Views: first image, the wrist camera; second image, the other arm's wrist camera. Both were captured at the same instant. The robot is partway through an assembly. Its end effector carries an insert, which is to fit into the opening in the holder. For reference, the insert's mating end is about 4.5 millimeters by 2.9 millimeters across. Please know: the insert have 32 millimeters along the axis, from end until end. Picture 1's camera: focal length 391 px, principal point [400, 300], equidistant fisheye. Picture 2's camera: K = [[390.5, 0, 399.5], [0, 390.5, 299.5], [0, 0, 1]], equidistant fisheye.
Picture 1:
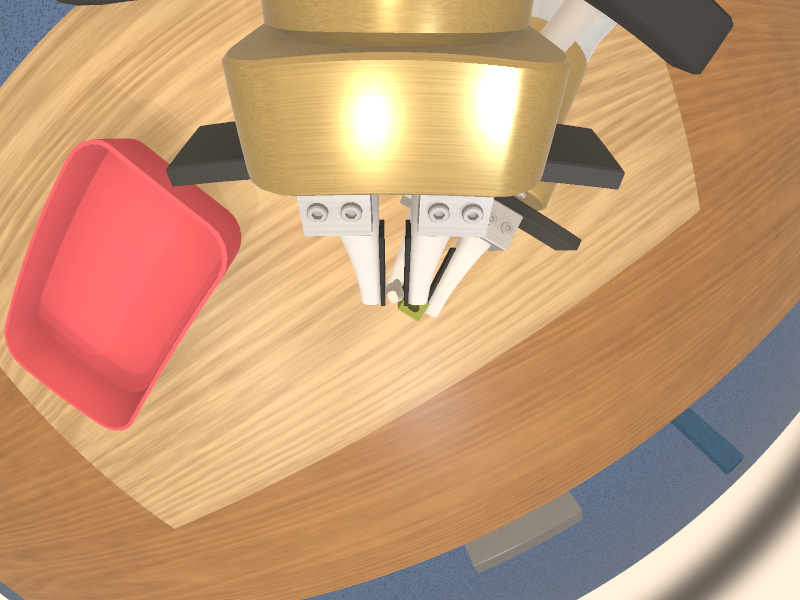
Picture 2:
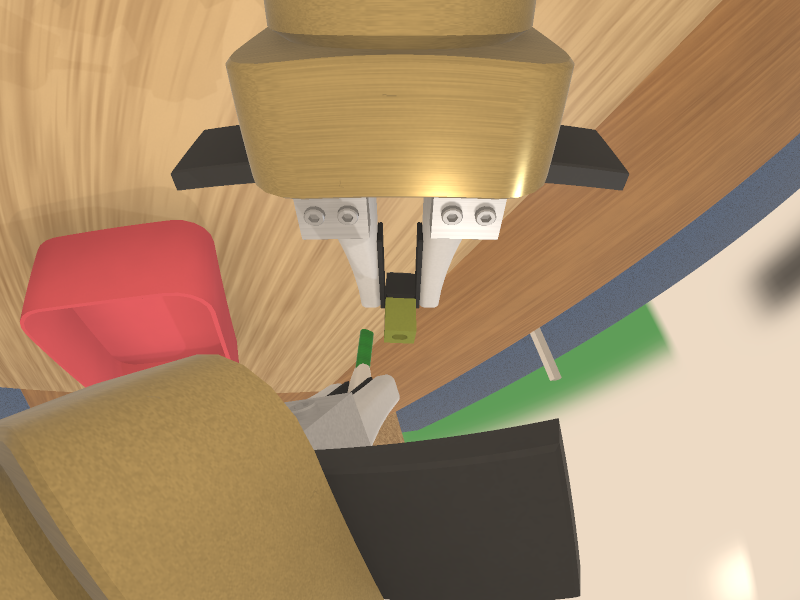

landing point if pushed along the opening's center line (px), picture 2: [367, 328]
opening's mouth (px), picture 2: [399, 337]
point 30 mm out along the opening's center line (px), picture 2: [399, 428]
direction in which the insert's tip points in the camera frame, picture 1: [0.04, -0.15, 0.99]
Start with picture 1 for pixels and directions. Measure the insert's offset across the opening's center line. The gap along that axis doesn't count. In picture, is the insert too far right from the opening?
No
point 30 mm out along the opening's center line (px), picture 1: [417, 325]
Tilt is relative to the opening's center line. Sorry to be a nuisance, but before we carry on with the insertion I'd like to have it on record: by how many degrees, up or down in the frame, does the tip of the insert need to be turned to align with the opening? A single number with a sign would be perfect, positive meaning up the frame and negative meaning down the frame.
+2°
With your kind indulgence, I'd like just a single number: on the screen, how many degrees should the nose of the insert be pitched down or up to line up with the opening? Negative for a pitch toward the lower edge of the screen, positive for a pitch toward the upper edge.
+2°
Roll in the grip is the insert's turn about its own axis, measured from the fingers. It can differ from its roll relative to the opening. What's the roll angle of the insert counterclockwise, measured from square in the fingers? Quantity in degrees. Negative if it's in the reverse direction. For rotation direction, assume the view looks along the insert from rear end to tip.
+26
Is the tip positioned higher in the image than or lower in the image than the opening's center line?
higher
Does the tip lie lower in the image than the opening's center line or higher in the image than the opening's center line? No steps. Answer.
higher
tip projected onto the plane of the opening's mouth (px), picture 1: [397, 284]
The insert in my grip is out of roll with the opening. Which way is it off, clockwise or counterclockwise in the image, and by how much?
Clockwise, by 33°.
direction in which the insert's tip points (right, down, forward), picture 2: [0.07, -0.83, 0.56]
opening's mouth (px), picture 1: [413, 307]
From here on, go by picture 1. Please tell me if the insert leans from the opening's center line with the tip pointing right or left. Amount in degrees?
3° right
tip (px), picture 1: [397, 284]
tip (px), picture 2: [367, 332]
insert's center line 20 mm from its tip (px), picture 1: [394, 291]
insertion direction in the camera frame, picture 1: [-0.01, -0.19, 0.98]
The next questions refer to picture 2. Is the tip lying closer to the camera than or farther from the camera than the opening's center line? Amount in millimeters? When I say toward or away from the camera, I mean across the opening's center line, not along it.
4.8 mm closer
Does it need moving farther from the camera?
Yes.
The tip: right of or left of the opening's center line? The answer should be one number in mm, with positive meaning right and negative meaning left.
-10.2
